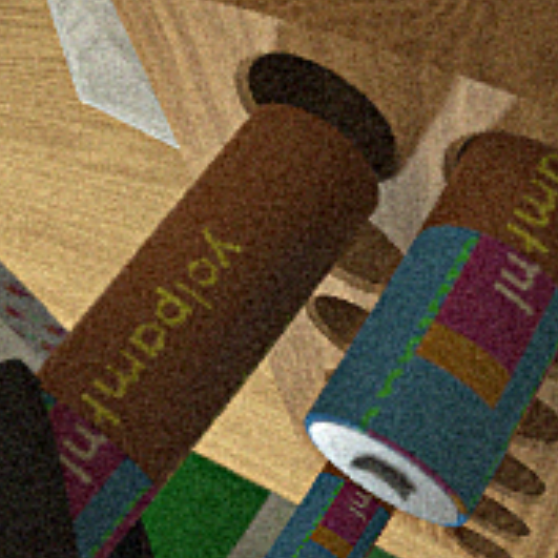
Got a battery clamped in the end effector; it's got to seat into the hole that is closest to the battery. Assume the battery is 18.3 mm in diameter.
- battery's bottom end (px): (315,159)
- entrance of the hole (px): (315,120)
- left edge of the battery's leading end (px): (253,111)
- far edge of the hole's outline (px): (294,153)
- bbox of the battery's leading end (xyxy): [251, 101, 381, 214]
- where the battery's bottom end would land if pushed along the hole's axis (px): (325,144)
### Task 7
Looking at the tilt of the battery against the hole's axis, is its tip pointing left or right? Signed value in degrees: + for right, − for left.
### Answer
4
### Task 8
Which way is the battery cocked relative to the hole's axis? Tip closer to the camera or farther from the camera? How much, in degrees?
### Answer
0°
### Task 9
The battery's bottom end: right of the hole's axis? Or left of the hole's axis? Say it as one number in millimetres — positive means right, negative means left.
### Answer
2.5
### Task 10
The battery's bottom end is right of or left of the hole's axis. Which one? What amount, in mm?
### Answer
right, 2.5 mm
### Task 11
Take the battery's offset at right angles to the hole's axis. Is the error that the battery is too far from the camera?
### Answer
Yes
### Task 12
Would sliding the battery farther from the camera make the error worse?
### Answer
Yes
